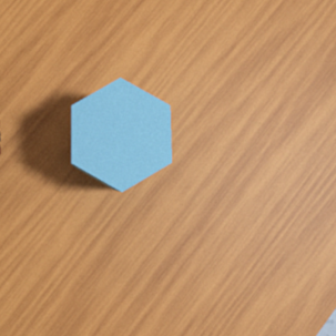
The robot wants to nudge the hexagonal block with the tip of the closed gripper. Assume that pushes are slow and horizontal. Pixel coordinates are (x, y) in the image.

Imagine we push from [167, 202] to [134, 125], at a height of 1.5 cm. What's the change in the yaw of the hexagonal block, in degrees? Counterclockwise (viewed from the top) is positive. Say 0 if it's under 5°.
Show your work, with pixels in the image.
In the image, it goes mostly up.
The center of mass is at [116, 139].
The push's line passes right of the center of mass.
Pushing up, right of the center of mass, turns it counterclockwise.
Answer: 55
